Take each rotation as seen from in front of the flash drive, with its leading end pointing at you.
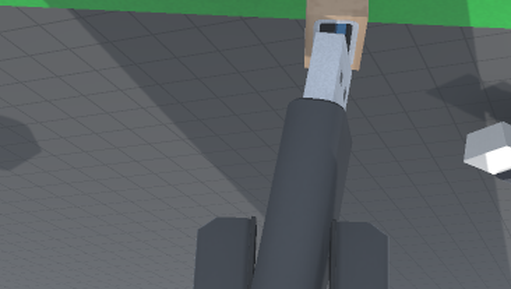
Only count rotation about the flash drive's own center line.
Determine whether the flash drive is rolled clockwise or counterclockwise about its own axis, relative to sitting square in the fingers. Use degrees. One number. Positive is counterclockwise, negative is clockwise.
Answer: -10
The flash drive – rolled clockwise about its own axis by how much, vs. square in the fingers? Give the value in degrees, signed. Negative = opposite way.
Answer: 10
